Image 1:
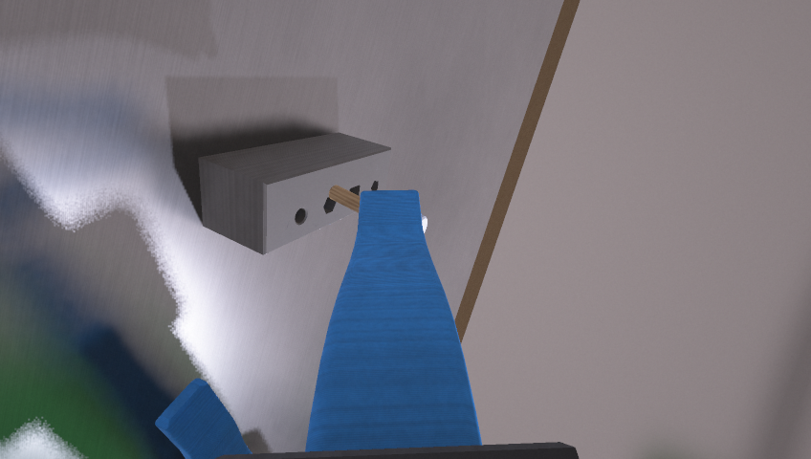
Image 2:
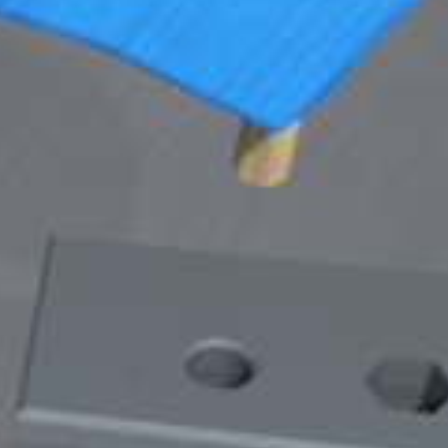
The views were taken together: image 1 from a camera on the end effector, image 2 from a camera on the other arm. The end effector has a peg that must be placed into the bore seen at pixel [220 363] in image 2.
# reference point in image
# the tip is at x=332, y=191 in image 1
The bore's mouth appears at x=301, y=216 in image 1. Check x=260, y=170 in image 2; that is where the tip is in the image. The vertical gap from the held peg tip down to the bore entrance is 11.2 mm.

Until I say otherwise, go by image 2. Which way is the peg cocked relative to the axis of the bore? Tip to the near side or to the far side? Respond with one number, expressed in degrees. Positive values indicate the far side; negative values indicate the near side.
8

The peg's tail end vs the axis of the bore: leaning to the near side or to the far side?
near side

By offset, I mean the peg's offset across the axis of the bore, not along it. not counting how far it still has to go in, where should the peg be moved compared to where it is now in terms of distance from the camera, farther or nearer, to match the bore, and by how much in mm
nearer, 12.2 mm

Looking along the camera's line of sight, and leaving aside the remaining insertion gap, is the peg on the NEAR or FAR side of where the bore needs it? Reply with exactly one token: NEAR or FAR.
FAR
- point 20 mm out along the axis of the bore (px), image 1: x=349, y=235
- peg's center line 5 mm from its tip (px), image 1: x=345, y=197
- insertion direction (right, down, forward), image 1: [-0.86, -0.33, 0.39]
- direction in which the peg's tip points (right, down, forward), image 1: [-0.85, -0.43, 0.30]
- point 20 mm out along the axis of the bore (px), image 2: x=256, y=171
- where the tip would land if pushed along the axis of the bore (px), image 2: x=241, y=272
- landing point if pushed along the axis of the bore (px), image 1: x=305, y=181

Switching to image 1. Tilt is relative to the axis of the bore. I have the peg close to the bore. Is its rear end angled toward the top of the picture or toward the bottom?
Bottom

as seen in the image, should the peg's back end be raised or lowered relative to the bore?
it should be raised.

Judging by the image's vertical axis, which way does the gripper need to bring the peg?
Down

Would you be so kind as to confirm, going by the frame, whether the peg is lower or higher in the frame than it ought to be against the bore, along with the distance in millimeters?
Higher, 11.2 mm
